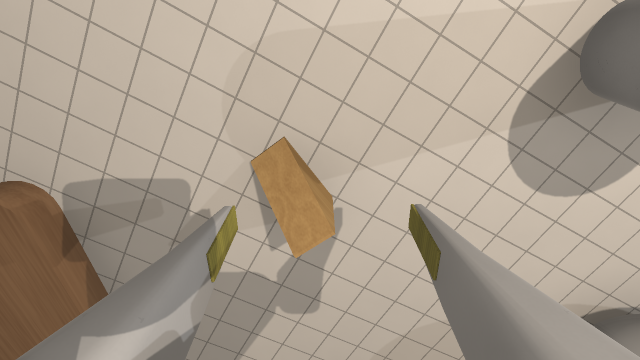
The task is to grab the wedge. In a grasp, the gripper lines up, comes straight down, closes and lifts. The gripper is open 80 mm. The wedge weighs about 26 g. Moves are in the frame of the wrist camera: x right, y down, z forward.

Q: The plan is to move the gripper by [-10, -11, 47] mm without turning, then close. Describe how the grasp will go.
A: It slips out of the fingers as they lift.

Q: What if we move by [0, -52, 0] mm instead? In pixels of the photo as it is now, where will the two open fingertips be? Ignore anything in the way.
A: [236, 104] and [409, 101]

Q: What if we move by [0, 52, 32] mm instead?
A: [251, 302] and [393, 301]

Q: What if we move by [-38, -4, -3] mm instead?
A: [150, 208] and [327, 206]

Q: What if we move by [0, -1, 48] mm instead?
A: [257, 206] and [387, 205]

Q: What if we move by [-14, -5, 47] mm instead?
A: [234, 199] and [365, 198]

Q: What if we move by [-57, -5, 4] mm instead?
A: [119, 206] and [287, 205]
